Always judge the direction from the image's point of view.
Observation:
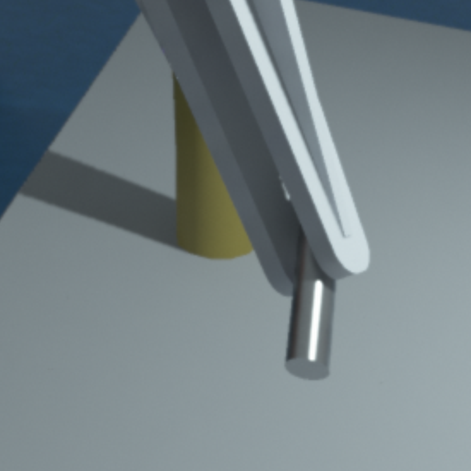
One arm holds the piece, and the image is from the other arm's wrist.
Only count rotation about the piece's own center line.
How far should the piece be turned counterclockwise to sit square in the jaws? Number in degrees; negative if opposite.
18
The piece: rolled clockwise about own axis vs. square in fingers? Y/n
yes
